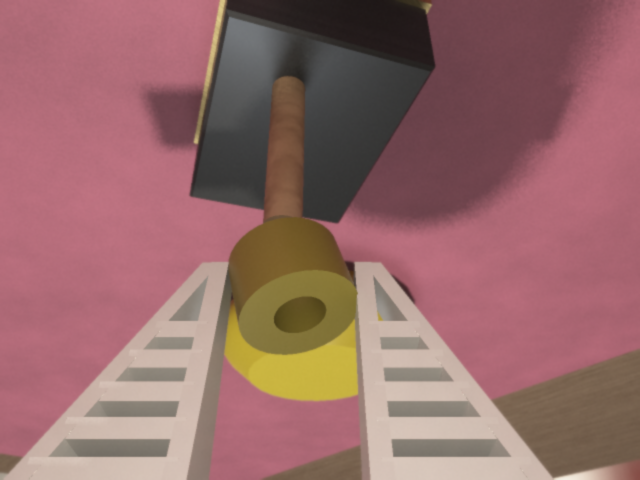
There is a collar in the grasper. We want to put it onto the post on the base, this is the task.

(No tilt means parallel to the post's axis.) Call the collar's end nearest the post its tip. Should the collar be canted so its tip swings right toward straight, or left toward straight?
Right
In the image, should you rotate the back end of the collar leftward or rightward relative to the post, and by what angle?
Leftward, 13°
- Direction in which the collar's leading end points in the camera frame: [-0.25, -0.64, 0.72]
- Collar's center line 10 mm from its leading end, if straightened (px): [281, 309]
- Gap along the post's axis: 7.6 mm
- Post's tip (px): [282, 226]
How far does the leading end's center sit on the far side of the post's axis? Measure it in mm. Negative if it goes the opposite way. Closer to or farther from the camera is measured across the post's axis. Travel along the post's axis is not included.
-0.2
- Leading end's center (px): [283, 260]
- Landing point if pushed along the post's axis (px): [285, 225]
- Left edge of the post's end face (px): [262, 225]
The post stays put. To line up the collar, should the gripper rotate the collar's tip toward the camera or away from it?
Rotate the tip 17° toward the camera.
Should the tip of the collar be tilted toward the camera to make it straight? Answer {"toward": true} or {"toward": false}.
{"toward": true}
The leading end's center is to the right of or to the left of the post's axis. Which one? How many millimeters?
0.5 mm right
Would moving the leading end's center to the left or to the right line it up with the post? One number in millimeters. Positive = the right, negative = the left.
-0.5
